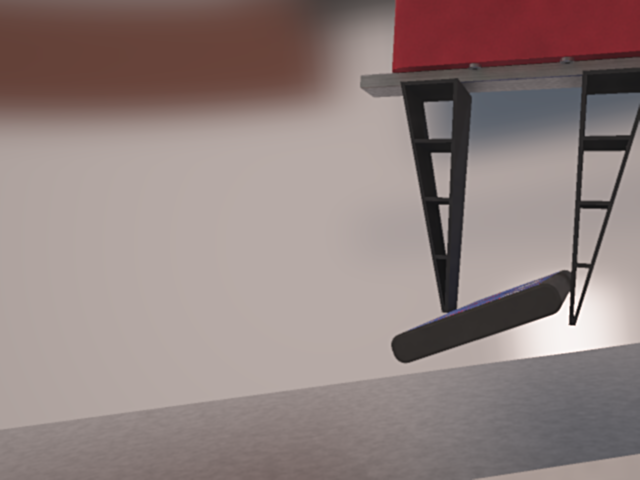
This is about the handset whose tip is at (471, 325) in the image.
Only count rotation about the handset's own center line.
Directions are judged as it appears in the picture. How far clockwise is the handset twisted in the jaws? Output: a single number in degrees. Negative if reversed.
-25
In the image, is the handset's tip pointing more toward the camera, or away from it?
Toward
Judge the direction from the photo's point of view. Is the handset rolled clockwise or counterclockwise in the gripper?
Counterclockwise
